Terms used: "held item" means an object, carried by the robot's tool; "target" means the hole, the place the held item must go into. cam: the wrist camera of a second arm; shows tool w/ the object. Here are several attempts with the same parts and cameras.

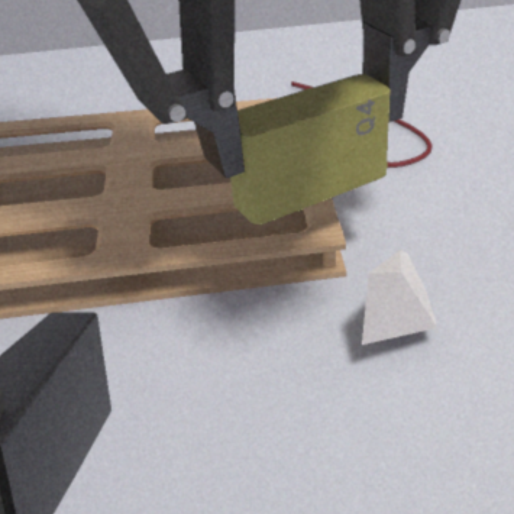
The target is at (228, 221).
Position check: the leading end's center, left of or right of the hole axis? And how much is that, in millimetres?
right, 32 mm
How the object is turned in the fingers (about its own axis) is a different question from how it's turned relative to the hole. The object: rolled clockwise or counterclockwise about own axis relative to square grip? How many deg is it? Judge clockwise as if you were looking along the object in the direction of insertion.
0°
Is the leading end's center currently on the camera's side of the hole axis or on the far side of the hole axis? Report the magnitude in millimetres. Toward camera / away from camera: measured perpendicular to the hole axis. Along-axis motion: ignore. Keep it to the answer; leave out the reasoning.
camera's side, 8 mm

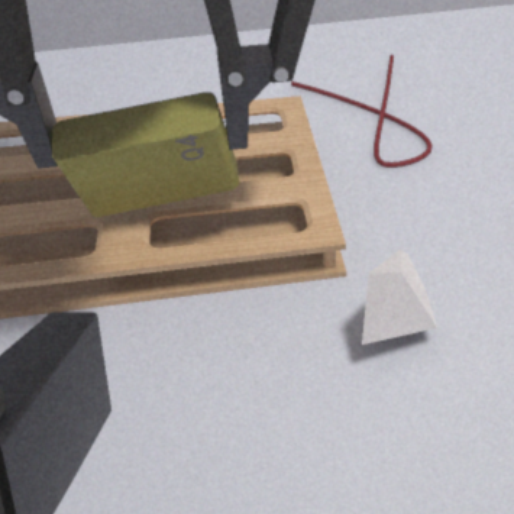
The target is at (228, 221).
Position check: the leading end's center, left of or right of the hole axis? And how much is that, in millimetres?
left, 21 mm
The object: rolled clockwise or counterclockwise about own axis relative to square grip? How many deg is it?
counterclockwise, 1°
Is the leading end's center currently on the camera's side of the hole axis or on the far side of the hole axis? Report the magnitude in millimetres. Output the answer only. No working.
far side, 15 mm

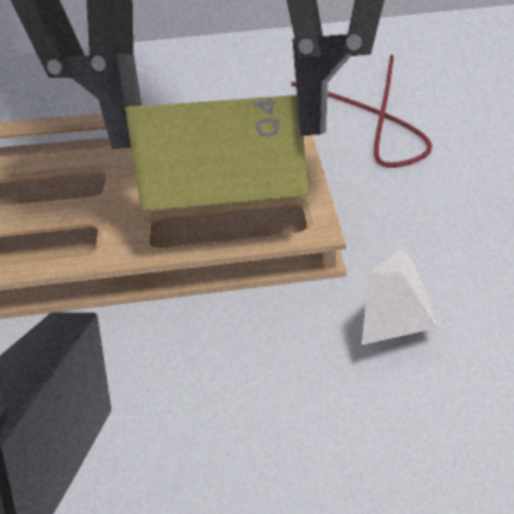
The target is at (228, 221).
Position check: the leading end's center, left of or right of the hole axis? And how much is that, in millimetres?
0 mm
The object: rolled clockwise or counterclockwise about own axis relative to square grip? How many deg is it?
counterclockwise, 14°
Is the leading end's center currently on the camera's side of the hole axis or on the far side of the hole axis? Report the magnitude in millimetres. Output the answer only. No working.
camera's side, 13 mm

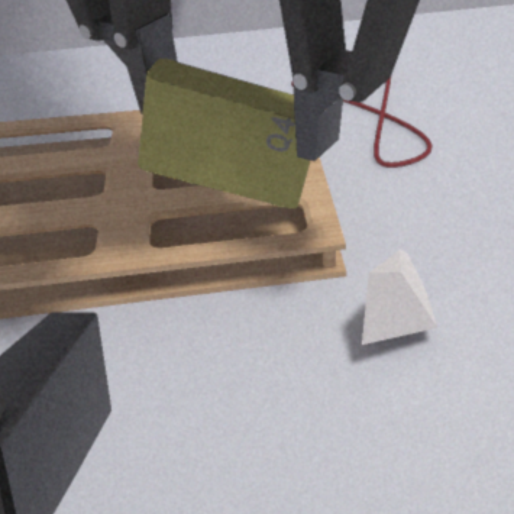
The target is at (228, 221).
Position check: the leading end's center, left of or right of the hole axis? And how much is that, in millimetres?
0 mm
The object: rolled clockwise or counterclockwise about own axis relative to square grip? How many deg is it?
counterclockwise, 26°
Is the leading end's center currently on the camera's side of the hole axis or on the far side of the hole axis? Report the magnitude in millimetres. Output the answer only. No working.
camera's side, 4 mm

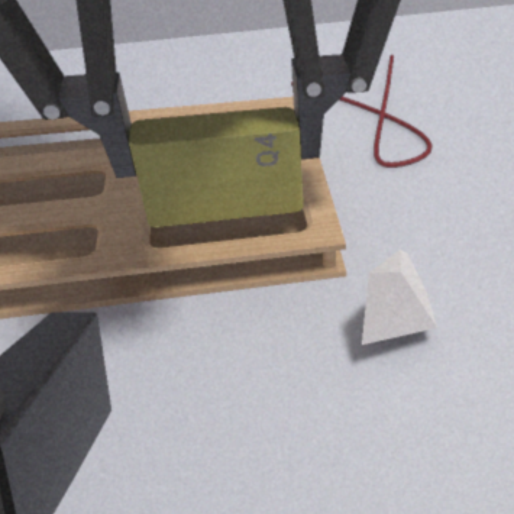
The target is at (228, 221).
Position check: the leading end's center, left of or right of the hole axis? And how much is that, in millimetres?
0 mm
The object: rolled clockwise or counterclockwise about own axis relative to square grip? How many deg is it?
0°
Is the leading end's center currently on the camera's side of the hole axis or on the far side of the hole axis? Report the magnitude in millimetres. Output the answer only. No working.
0 mm

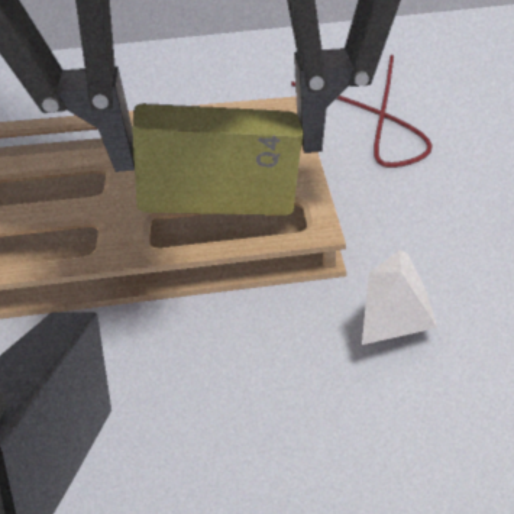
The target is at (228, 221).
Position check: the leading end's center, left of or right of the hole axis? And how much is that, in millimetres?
left, 3 mm
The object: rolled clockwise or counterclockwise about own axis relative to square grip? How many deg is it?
0°
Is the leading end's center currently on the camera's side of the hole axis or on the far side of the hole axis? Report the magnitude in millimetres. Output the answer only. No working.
far side, 3 mm
